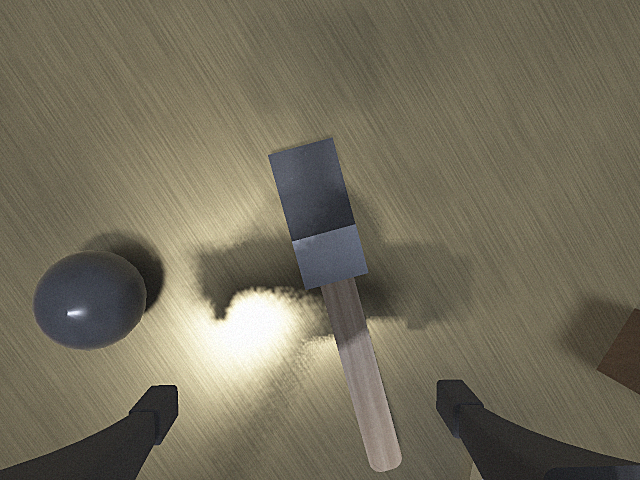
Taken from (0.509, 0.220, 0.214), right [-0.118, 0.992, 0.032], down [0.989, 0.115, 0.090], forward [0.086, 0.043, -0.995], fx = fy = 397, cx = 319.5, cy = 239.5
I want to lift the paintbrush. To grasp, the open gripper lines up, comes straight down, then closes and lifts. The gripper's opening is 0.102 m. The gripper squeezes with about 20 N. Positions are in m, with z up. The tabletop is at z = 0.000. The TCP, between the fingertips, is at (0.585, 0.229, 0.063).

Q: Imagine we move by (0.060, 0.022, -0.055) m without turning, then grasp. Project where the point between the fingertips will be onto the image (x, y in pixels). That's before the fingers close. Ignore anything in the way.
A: (335, 457)

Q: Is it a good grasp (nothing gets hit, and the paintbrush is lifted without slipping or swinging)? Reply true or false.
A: true
